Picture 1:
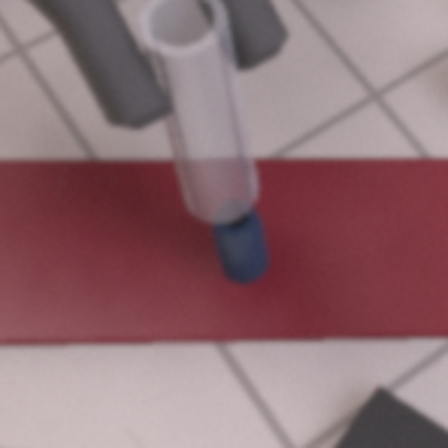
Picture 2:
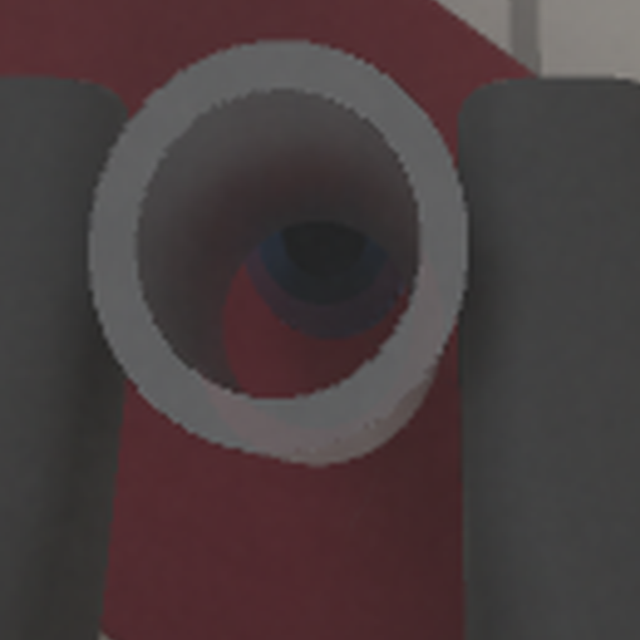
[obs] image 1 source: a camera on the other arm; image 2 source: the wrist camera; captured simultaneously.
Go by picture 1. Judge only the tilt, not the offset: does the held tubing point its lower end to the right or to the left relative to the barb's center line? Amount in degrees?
0.1 degrees left
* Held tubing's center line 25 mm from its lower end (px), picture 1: [204, 115]

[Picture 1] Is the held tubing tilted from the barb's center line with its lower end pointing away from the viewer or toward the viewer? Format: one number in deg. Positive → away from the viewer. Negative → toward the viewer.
0.2
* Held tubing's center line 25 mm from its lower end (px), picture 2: [302, 291]
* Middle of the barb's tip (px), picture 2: [324, 229]
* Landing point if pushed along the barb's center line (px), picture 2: [318, 325]
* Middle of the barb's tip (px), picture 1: [235, 217]
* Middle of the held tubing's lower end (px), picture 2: [317, 323]
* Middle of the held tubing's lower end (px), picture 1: [222, 191]
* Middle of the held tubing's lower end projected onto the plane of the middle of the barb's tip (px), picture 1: [223, 198]
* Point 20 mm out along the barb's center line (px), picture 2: [314, 193]
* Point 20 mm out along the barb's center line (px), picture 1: [222, 159]

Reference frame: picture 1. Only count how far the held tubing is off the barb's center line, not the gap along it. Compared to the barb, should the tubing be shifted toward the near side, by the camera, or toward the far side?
Toward the near side, 4.2 mm.
